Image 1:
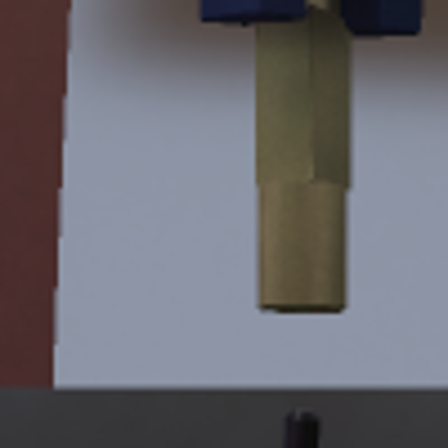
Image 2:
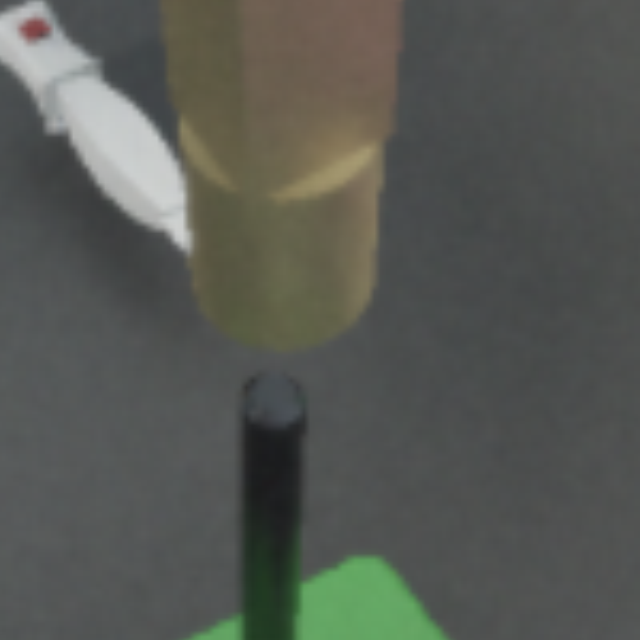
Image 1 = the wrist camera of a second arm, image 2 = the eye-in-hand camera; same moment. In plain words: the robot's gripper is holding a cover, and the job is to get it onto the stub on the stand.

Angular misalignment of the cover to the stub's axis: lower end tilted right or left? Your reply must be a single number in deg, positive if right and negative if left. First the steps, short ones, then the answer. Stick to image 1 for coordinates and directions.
Lower end at (302, 310)
30 mm back along its center line: (303, 104)
If it were straight, that would be at (312, 100)
The difference has a component of 9.0 px left
At about 6.98 px/mm, that's 9.0 / 6.98 = 1.3 mm
Its top leans asin(1.3 / 30) = 2° that way, so its lower end points right
So: 2
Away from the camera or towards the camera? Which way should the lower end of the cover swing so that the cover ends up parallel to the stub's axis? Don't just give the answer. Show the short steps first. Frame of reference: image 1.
If it were straight, the cover would be seen about 87° from end-on
It's seen about 94° from end-on
Its top leans 94 - 87 = 7° away from the camera, so its lower end points towards the camera
So: away
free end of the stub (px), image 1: (302, 410)
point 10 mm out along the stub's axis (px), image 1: (306, 340)
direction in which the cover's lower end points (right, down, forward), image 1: [-0.02, 1.00, -0.01]
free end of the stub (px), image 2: (273, 391)
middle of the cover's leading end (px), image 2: (282, 275)
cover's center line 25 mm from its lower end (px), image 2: (279, 38)
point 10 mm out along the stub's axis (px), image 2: (274, 304)
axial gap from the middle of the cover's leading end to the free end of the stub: 14.2 mm
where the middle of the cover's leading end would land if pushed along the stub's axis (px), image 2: (280, 402)
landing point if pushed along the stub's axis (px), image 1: (296, 409)
